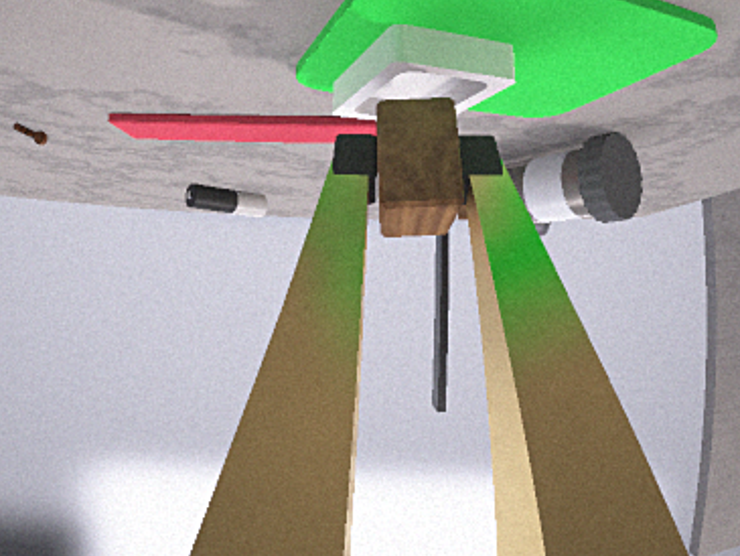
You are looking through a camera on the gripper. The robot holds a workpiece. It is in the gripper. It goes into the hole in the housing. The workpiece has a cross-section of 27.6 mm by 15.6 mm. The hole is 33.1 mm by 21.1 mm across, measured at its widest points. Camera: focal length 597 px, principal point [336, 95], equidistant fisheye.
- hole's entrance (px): [416, 99]
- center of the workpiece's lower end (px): [412, 123]
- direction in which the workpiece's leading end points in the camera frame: [-0.02, -0.90, 0.43]
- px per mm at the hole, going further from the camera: 1.3
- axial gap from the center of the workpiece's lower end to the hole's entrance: 7.4 mm
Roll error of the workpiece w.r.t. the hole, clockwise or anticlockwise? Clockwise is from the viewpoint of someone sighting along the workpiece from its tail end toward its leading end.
anticlockwise
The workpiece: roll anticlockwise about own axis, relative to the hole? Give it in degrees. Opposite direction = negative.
22
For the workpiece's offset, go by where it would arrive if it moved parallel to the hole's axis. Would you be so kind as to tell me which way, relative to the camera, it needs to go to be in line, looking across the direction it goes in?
Away from the camera
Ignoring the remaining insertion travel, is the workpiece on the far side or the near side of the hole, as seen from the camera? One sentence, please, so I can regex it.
It is on the near side.
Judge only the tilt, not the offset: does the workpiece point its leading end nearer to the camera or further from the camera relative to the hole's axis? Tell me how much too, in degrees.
further, 7°
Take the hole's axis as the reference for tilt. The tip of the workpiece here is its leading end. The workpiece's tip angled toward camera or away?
away
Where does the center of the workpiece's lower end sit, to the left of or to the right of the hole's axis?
left
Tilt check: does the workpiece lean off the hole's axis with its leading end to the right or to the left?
left
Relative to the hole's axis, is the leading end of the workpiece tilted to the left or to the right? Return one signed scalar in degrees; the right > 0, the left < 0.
-4
